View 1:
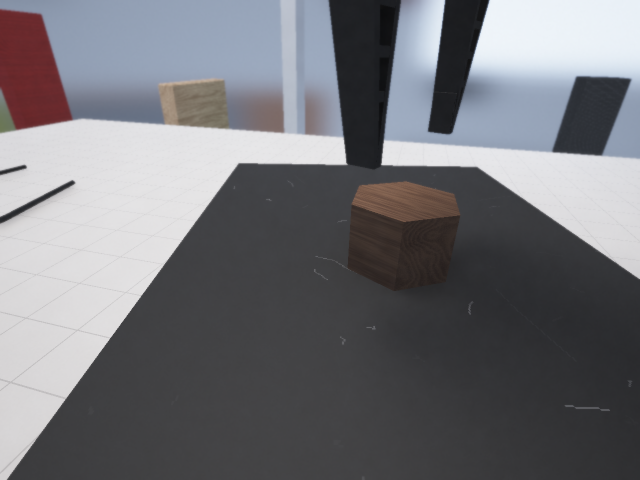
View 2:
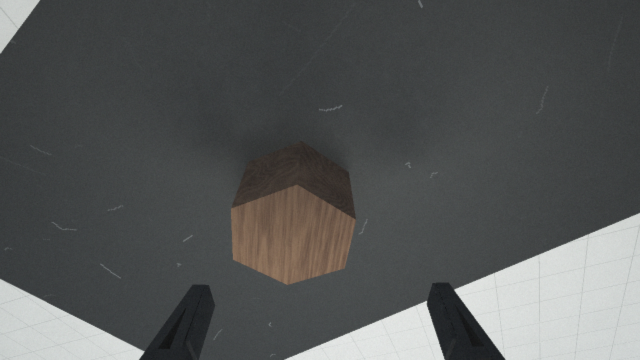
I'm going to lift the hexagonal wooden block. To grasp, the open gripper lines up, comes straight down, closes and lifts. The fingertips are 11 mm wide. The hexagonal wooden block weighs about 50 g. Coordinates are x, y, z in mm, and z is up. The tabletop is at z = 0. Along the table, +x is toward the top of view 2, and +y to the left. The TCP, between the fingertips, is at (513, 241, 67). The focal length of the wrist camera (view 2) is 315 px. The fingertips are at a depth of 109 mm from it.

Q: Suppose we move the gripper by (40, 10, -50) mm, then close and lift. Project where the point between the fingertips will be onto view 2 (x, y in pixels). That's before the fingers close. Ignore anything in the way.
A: (295, 127)

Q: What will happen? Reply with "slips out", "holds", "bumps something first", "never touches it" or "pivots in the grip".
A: never touches it

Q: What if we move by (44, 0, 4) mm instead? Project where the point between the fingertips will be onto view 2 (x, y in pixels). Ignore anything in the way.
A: (321, 200)

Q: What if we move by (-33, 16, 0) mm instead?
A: (281, 346)
